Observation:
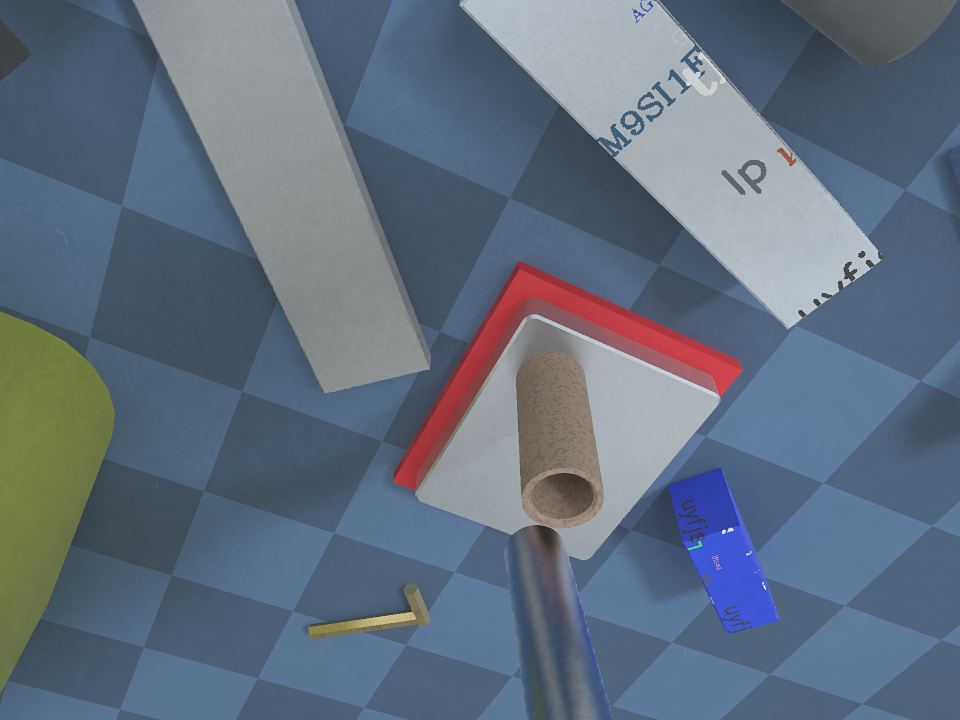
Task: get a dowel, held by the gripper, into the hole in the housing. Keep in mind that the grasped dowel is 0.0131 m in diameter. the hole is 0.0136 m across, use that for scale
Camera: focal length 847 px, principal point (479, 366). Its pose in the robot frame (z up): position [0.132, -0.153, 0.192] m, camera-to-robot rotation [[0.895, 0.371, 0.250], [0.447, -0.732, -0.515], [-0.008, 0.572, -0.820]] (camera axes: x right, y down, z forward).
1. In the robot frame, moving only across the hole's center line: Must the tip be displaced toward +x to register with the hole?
yes
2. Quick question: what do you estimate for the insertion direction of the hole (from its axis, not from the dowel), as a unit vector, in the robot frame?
[0.00, 0.00, -1.00]
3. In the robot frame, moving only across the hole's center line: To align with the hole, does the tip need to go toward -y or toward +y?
+y
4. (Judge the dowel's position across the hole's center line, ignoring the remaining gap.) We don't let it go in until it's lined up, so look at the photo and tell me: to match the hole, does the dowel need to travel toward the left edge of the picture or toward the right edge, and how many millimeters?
Toward the right edge, 6.8 mm
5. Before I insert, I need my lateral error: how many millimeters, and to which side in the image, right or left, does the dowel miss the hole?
6.8 mm, left
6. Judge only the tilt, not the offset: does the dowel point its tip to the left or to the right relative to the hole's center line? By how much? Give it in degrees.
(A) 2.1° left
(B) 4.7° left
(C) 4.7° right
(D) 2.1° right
B
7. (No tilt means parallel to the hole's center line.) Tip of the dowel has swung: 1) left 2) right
1
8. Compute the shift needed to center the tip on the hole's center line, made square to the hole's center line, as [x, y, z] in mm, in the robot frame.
[2.1, 9.3, 0.0]
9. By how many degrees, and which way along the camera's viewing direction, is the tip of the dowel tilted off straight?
16.7° away from the camera
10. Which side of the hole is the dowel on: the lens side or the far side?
the far side
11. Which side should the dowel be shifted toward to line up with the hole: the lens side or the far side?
the lens side
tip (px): (535, 552)
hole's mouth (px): (562, 499)
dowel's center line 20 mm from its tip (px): (546, 607)
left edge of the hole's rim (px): (531, 501)
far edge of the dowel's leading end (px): (538, 579)
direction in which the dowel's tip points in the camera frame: [-0.04, -0.31, 0.95]
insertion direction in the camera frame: [0.01, -0.57, 0.82]
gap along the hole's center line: 8.6 mm
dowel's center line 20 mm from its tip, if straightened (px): (540, 630)
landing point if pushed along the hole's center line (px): (533, 523)
